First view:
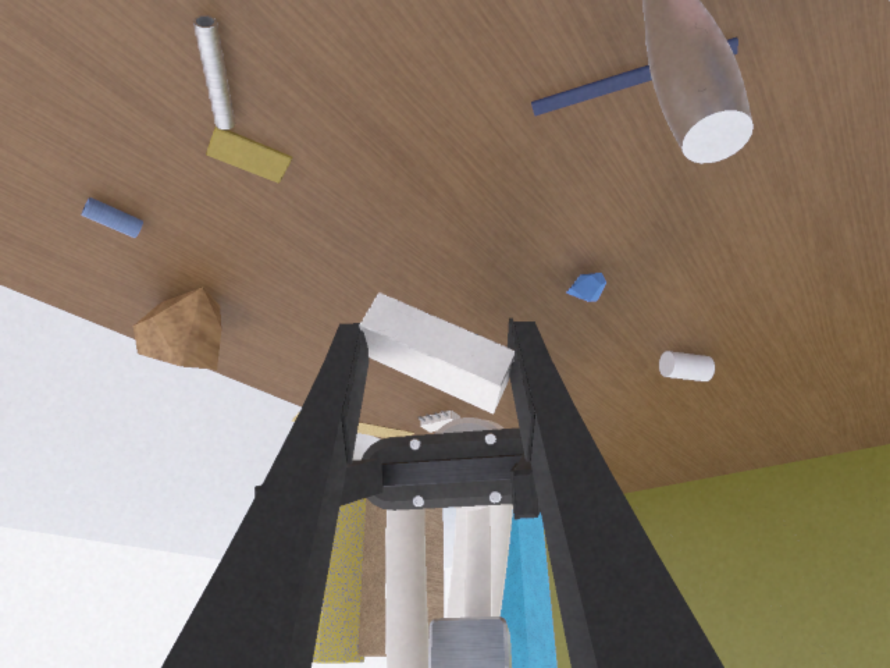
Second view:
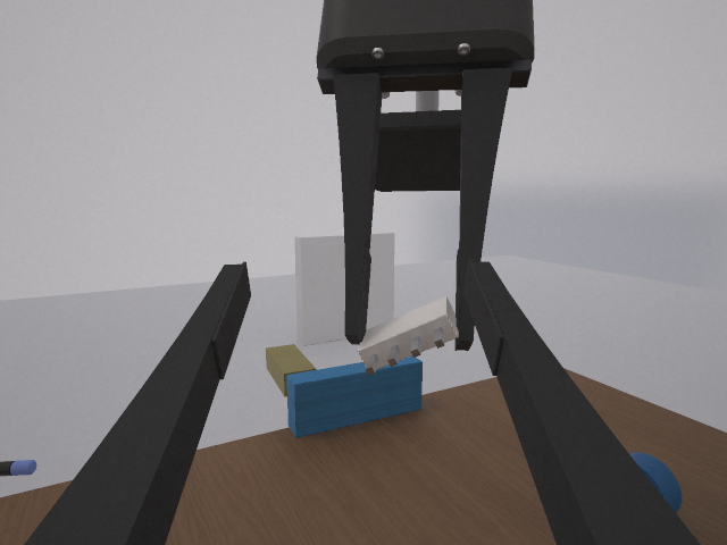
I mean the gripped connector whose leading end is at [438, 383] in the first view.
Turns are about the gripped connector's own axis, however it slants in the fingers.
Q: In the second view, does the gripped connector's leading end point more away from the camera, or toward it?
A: Toward
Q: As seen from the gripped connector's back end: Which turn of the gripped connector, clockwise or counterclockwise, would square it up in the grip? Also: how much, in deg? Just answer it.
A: 26 degrees counterclockwise
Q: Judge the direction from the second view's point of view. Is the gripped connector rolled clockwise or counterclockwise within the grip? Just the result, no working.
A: Counterclockwise
